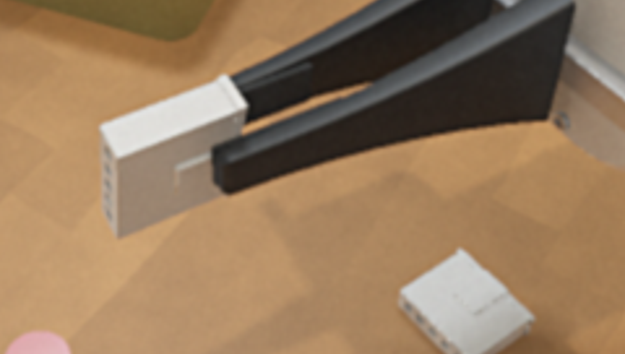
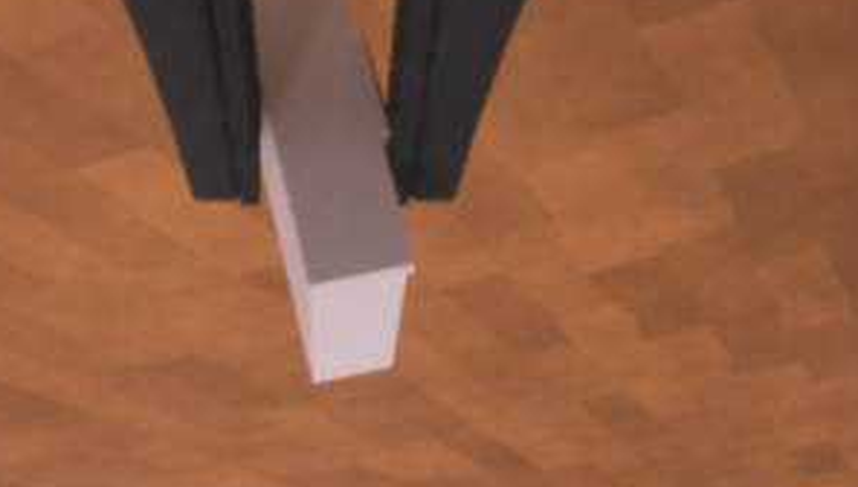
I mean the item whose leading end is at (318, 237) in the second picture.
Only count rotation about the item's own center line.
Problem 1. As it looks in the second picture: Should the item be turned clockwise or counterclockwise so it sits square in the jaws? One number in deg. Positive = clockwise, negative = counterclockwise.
13

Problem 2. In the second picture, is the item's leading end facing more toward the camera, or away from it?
away

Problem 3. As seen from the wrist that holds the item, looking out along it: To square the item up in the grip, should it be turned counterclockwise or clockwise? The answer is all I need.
clockwise
